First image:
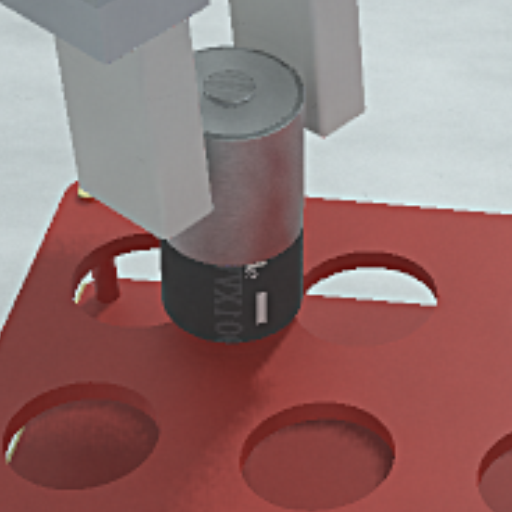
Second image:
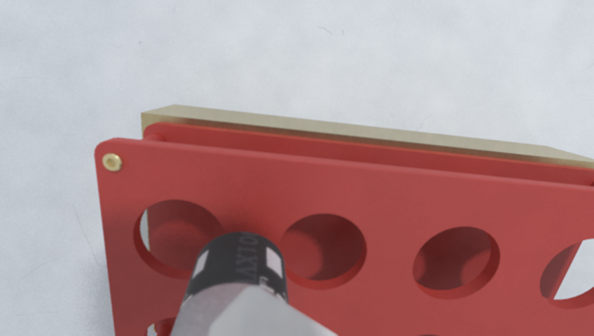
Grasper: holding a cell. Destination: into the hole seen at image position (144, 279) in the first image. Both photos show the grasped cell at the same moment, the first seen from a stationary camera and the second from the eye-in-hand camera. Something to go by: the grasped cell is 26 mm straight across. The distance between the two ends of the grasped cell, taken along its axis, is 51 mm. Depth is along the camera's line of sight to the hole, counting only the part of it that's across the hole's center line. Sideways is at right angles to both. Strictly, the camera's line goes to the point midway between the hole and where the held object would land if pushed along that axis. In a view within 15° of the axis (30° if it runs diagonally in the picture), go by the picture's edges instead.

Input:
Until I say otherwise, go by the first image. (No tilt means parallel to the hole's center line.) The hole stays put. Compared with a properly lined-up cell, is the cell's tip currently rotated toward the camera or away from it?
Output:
The tip is rotated 3° away from the camera.
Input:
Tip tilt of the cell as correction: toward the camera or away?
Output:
As correction, the tip should be tilted 3° toward the camera.
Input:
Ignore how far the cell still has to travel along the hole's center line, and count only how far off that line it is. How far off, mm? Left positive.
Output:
-16 mm
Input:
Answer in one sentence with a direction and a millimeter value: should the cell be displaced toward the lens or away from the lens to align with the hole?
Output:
It should be displaced 11 mm away from the lens.
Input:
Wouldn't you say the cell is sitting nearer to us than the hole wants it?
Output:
Yes
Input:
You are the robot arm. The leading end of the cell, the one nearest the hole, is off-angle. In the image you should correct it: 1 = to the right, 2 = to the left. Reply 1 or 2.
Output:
1
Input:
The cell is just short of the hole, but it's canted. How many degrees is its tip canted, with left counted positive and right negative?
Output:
+4°
